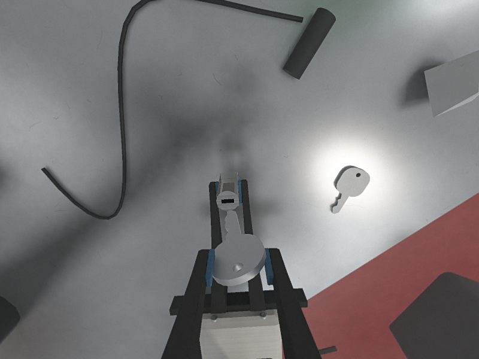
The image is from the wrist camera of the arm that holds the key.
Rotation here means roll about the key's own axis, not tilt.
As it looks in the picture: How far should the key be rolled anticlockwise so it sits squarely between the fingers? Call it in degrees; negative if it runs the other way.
-19.4
